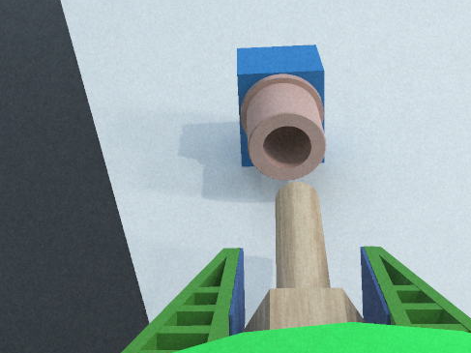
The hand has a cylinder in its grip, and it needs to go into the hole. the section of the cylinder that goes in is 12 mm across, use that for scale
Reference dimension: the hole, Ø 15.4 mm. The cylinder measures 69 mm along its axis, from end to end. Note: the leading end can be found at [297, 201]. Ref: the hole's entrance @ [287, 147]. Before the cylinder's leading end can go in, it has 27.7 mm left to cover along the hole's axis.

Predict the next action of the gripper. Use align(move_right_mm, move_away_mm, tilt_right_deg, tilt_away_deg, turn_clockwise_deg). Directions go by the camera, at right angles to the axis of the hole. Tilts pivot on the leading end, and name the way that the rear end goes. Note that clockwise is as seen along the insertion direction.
align(-0.5, 0.5, 3, 4, 0)

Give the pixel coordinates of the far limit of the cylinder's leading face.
[300, 220]

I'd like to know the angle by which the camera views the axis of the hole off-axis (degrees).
32.6

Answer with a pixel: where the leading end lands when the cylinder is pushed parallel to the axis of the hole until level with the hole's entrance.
[288, 145]

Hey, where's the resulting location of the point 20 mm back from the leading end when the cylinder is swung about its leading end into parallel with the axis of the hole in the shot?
[305, 253]
